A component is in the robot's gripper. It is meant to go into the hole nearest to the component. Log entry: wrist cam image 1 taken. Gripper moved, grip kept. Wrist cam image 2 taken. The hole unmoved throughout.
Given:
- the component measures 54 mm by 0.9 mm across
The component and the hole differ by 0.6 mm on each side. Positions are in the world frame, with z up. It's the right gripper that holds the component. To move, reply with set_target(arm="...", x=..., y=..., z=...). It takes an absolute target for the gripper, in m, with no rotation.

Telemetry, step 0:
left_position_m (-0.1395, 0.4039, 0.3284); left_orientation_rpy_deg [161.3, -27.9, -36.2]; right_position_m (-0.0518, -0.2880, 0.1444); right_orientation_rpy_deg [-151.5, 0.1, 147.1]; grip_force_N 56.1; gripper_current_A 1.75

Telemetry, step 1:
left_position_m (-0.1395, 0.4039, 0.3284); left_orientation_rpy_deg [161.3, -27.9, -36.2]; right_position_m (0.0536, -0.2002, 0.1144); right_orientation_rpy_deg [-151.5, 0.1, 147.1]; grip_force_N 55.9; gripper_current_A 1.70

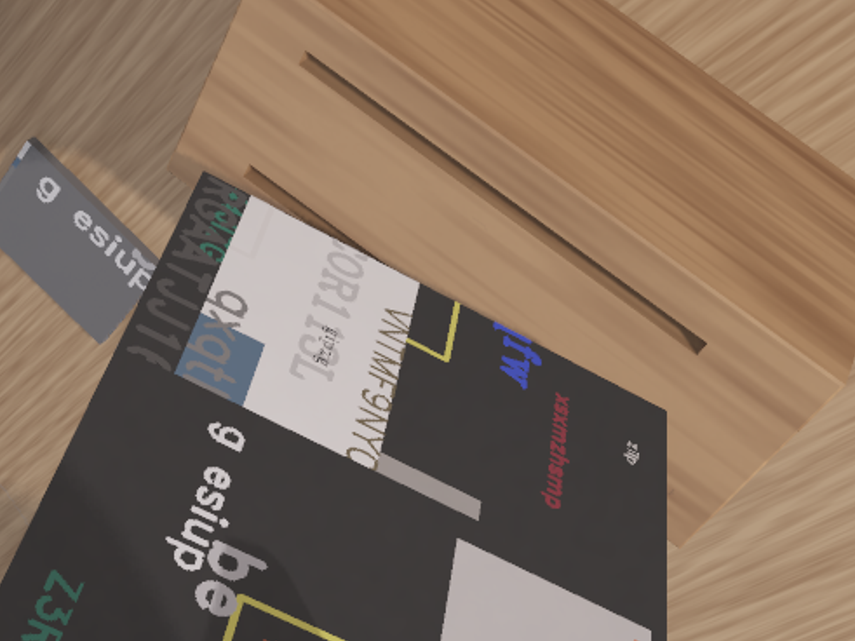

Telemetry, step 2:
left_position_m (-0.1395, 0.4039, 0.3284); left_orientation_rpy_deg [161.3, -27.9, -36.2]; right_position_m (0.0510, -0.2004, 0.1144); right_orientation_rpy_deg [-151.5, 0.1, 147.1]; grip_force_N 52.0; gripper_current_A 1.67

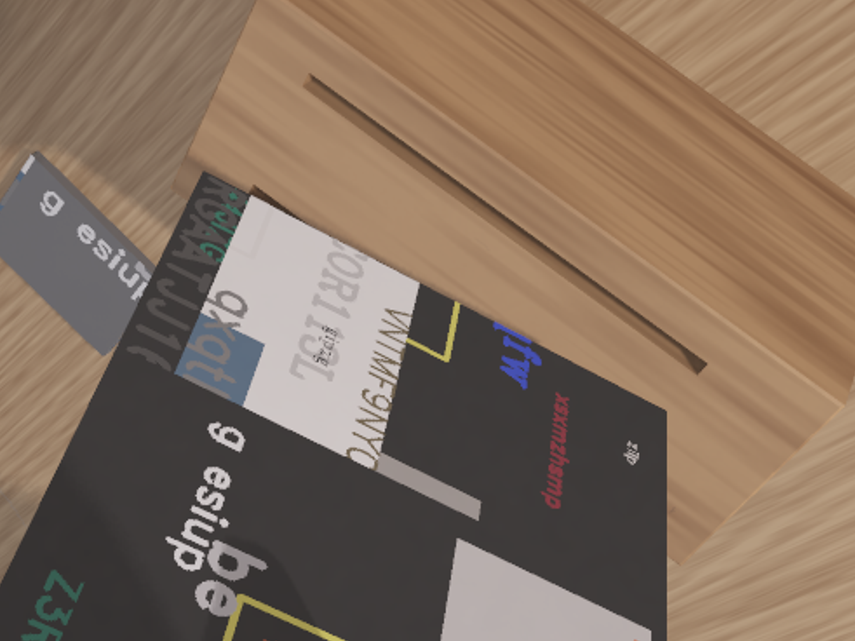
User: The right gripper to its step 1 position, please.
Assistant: set_target(arm="right", x=0.0536, y=-0.2002, z=0.1144)
